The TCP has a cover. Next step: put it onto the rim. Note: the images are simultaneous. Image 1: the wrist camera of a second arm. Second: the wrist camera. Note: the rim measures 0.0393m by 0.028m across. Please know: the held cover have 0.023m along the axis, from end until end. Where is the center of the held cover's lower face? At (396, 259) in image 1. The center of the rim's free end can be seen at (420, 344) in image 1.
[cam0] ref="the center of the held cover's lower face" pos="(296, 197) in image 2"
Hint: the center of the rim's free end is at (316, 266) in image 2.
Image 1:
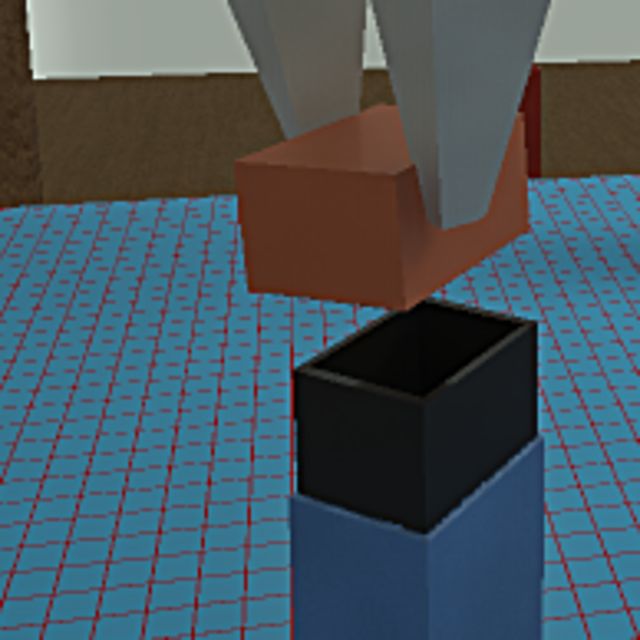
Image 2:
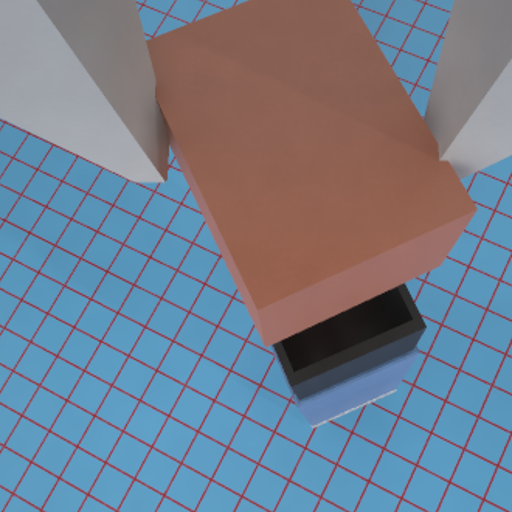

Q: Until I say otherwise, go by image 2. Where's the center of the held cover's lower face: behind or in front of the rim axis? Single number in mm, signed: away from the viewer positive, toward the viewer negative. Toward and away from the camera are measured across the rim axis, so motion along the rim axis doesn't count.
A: 6.7
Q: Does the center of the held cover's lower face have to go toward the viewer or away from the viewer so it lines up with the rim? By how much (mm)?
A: 6.7 mm toward
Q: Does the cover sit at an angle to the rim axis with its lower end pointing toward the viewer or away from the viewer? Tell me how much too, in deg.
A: 1° toward
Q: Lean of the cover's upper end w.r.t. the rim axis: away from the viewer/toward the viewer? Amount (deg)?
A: 1° away
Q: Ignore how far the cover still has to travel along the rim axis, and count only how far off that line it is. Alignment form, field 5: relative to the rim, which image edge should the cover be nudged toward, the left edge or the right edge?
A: Right edge
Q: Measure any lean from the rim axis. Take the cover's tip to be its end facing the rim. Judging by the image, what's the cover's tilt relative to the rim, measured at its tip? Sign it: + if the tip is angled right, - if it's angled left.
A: -4°
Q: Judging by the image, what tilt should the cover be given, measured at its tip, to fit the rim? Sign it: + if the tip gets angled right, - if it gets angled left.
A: 4°
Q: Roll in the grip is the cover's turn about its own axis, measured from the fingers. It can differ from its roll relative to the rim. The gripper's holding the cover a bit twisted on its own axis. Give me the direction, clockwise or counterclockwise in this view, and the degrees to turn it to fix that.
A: Clockwise, 26°
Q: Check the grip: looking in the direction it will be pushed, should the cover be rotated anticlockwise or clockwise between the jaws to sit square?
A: It should be rotated clockwise between the jaws.
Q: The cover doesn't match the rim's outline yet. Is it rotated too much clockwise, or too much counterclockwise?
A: It's rotated too much counterclockwise.
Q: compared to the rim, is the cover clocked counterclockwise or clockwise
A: counterclockwise
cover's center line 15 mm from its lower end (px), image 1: (389, 178)
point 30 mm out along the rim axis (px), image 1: (418, 191)
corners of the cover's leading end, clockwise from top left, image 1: (247, 292), (389, 217), (530, 230), (406, 312)
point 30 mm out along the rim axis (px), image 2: (308, 206)
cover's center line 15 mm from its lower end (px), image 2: (297, 153)
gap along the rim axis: 19.2 mm
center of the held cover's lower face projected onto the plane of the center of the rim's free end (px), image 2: (303, 236)
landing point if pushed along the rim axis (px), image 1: (398, 358)
